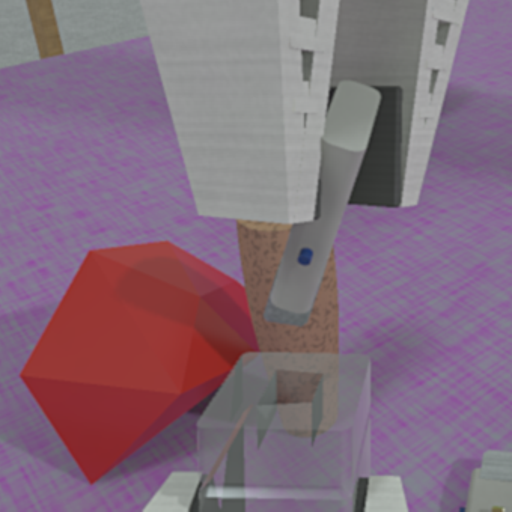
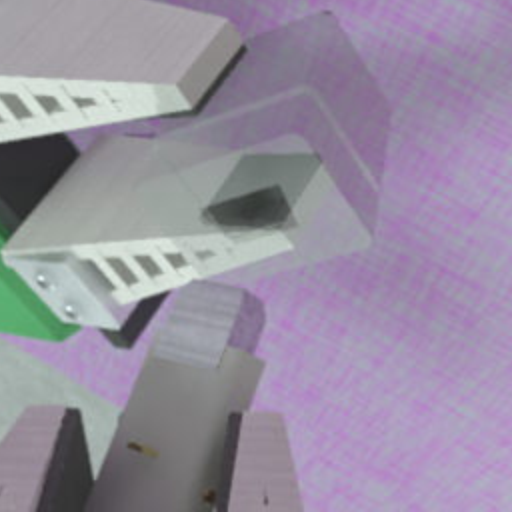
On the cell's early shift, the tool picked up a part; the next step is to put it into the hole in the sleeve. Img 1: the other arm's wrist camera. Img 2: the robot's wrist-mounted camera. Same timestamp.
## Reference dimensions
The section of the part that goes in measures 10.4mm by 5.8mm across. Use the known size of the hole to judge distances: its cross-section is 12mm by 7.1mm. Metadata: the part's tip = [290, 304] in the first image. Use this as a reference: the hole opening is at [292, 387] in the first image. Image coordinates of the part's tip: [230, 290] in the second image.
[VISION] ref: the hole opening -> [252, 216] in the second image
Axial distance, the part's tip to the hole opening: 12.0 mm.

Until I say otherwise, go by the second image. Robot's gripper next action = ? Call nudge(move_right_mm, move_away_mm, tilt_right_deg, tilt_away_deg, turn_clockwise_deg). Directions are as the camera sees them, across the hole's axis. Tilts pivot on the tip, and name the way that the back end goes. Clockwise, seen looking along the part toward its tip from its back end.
nudge(0.1, 0.0, 5, -31, 1)
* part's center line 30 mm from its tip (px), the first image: [346, 131]
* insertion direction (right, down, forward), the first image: [-0.01, 0.99, 0.14]
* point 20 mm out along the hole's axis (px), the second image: [215, 346]
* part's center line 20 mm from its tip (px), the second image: [163, 467]
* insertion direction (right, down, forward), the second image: [0.13, -0.57, 0.81]
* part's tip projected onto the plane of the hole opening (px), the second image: [251, 216]
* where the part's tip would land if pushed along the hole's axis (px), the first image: [291, 387]
